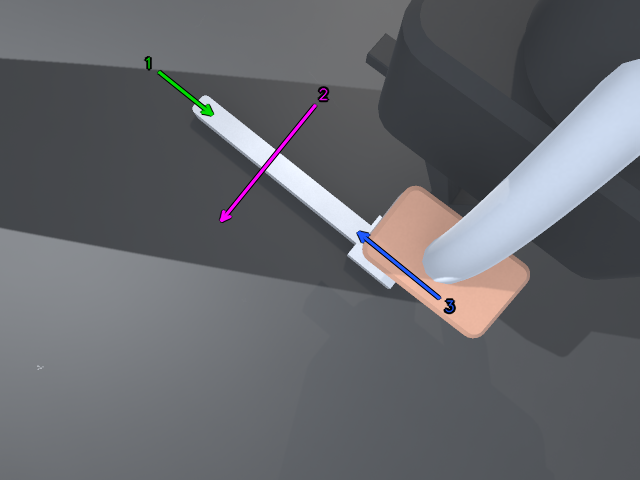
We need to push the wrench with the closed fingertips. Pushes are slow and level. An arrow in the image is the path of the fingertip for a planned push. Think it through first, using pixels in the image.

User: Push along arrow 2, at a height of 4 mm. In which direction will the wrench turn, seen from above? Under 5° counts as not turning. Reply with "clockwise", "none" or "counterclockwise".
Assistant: Center of mass: (307, 191)
Path: (314, 105) to (221, 220)
Looking along the push, its line passes 30 mm right of the center of mass.
Pushing on the right turns it counterclockwise.
Answer: counterclockwise
